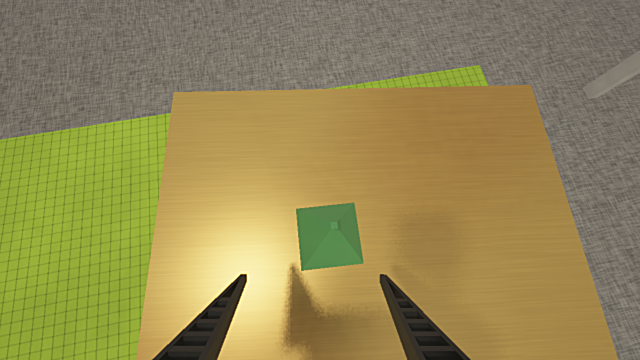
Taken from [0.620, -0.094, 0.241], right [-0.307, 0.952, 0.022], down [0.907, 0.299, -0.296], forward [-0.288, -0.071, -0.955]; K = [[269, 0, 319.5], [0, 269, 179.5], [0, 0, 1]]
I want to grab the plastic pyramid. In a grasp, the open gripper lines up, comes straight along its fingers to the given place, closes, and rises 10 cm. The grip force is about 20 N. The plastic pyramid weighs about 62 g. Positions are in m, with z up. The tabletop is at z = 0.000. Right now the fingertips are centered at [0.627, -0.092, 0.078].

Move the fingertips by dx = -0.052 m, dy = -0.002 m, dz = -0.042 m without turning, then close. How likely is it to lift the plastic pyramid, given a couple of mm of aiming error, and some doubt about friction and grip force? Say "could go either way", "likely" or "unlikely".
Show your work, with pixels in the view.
Open fingertips: [284, 206] and [381, 206]
Their height above the table: 0.036 m
Way in: clear.
The fingers overlap it by 0.035 m from their tips.
They meet a corner or a slope.
That's too steep for friction to hold.
Answer: unlikely

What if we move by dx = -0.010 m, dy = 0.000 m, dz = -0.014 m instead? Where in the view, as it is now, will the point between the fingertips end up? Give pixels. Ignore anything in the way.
[318, 259]

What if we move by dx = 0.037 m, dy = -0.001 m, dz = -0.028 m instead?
[294, 334]

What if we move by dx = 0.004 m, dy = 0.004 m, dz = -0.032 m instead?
[317, 283]

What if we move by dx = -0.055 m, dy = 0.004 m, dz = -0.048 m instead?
[339, 205]
